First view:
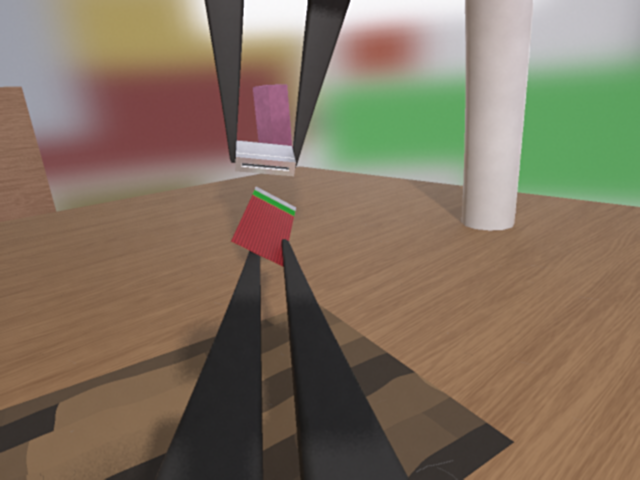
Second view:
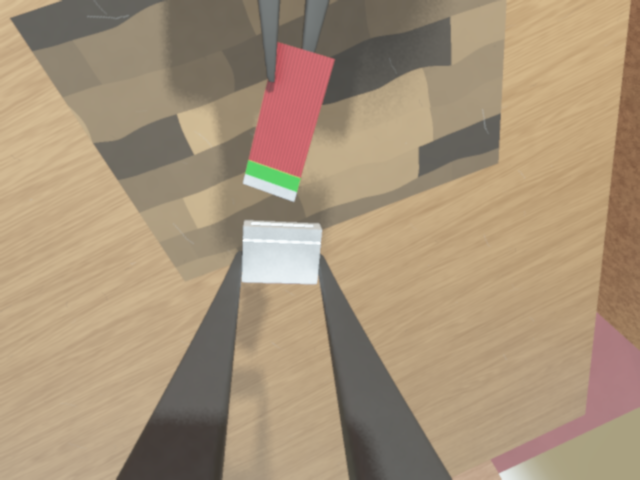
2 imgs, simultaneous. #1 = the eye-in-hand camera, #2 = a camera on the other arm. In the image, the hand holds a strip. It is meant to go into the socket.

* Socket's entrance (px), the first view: (265, 166)
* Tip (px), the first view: (276, 197)
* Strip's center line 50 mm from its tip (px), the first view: (259, 247)
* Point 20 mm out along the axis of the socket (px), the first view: (267, 183)
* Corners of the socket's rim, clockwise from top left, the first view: (242, 163), (288, 167), (288, 170), (241, 166)
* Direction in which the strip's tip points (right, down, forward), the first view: [0.05, -0.49, 0.87]
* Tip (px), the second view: (268, 192)
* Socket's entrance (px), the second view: (282, 225)
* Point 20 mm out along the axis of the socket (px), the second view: (285, 174)
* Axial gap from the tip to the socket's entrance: 10.0 mm
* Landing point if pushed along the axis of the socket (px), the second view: (267, 215)
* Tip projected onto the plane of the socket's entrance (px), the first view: (274, 188)
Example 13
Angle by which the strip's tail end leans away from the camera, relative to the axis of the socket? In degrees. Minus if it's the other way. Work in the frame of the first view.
-5
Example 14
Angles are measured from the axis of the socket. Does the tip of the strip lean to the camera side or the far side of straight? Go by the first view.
It leans to the far side, by 5°.
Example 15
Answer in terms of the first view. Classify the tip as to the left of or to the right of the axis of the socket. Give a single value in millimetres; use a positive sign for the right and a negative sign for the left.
3.4
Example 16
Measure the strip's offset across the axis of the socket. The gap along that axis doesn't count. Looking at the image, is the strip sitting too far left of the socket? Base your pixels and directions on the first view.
No
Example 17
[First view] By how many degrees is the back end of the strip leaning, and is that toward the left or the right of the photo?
11°, toward the left.
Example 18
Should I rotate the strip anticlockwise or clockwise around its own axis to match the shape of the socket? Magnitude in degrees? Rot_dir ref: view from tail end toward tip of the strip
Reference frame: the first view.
Anticlockwise, 21°
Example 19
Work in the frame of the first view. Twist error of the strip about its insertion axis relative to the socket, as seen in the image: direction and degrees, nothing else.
clockwise 21°
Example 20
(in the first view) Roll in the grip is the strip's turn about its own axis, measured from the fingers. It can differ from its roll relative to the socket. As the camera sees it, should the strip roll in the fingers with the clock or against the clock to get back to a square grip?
against the clock
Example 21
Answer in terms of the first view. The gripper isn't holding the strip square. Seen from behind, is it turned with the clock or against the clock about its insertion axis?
It's turned with the clock.
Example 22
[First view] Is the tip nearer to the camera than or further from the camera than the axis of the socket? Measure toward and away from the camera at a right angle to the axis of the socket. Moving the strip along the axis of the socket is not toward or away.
Further
